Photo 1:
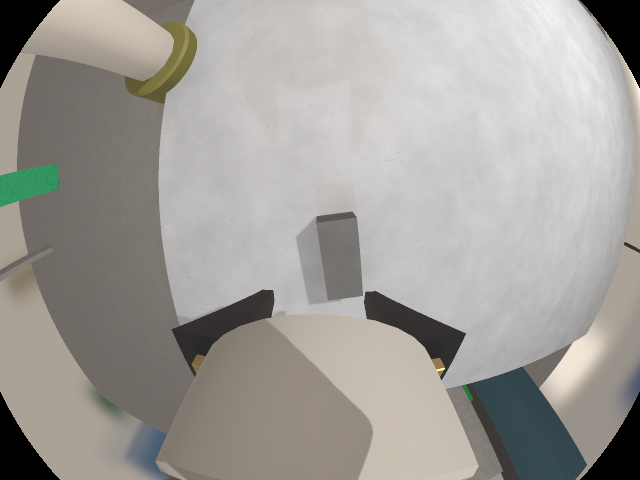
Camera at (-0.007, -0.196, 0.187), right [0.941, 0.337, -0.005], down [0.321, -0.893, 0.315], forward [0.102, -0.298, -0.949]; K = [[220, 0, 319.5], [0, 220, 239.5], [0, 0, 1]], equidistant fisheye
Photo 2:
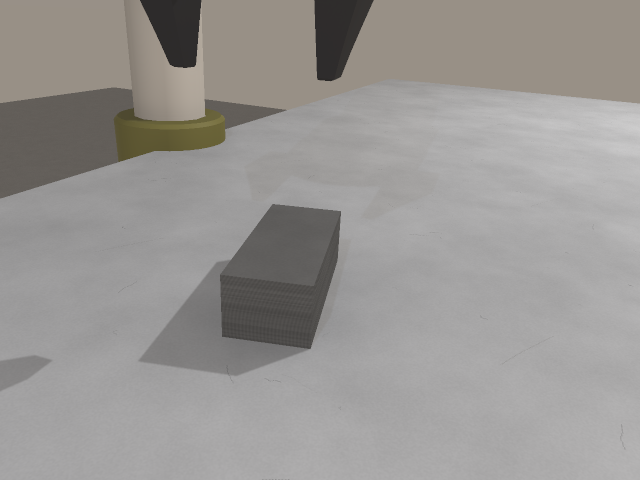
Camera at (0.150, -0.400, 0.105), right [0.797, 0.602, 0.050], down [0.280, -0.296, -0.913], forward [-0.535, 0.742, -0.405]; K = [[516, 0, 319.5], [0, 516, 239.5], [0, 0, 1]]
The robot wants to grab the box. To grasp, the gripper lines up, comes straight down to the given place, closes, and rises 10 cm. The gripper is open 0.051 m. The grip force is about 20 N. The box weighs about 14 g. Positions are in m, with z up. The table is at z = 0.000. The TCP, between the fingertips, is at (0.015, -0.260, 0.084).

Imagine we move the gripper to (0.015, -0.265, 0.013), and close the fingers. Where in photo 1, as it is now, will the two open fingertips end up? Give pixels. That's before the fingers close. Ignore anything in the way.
(288, 256) and (347, 257)

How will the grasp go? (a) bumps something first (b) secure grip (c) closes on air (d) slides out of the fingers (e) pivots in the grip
a
